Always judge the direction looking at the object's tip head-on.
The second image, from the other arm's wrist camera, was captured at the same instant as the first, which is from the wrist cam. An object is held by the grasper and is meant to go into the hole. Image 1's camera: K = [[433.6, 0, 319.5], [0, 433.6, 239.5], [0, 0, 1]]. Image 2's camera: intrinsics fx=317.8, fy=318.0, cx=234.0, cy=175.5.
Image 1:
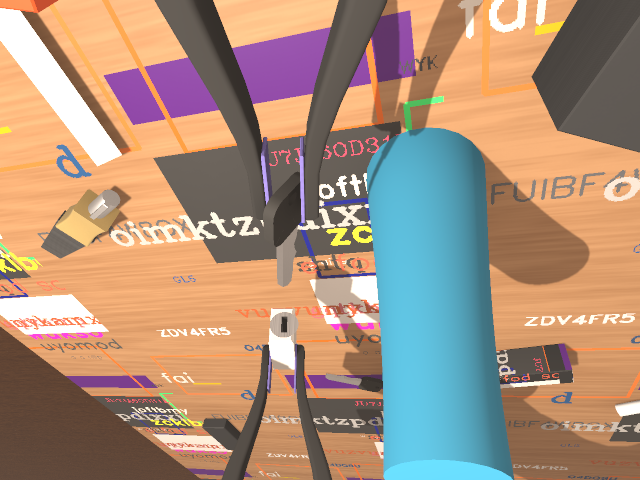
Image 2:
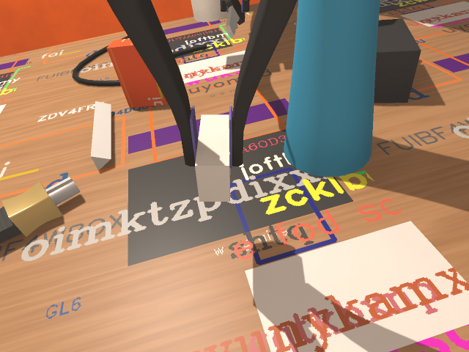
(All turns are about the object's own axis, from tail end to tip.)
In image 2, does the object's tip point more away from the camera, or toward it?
Toward
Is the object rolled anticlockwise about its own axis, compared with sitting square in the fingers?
Yes
